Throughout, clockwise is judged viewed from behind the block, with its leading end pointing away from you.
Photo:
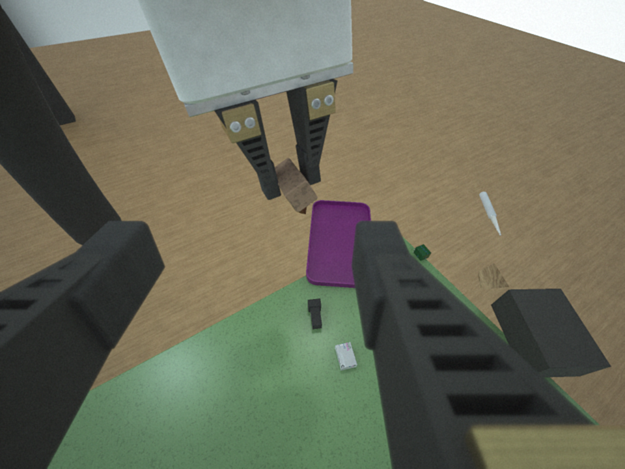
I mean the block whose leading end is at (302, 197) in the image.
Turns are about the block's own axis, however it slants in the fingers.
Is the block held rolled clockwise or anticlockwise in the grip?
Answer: Clockwise

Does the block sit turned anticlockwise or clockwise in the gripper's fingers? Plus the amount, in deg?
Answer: 20° clockwise

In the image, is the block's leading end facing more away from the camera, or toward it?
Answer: Toward
